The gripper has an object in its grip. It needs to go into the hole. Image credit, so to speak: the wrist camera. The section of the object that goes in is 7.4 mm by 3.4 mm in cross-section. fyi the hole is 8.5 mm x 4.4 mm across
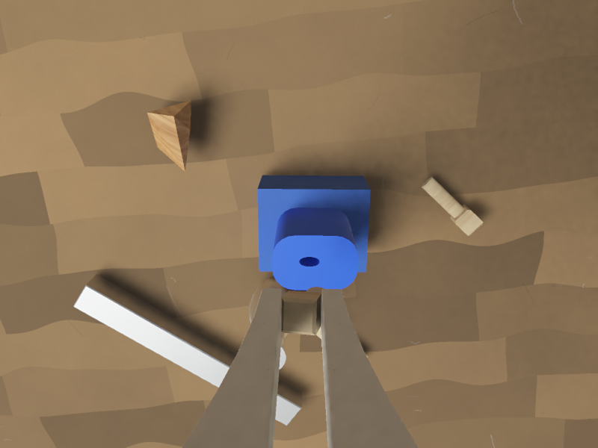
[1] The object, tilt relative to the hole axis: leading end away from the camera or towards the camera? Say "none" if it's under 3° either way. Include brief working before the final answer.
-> Leading end at [317, 291]
30 mm back along its center line: [302, 311]
If it were straight, that would be at [320, 336]
The difference has a component of 23.0 px towards the camera
At about 2.93 px/mm, that's 23.0 / 2.93 = 7.8 mm
Its rear end leans asin(7.8 / 30) = 15° that way, so its leading end points away from the camera
Answer: Away

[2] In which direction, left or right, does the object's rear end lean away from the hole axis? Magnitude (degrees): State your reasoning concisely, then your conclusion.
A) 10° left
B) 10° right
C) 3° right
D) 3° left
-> Leading end at [317, 291]
30 mm back along its center line: [302, 311]
If it were straight, that would be at [320, 336]
The difference has a component of 16.8 px left
At about 3.32 px/mm, that's 16.8 / 3.32 = 5.1 mm
Its rear end leans asin(5.1 / 30) = 10° that way, so its leading end points right
Answer: A

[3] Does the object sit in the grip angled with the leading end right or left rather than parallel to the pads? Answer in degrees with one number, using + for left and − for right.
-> -11

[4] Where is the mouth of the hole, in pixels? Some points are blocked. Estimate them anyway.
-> [309, 261]

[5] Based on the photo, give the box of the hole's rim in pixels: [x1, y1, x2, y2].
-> [299, 256, 319, 266]

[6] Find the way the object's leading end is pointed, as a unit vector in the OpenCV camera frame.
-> [0.19, -0.06, 0.98]

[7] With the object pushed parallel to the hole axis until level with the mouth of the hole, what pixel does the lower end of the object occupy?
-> [315, 262]
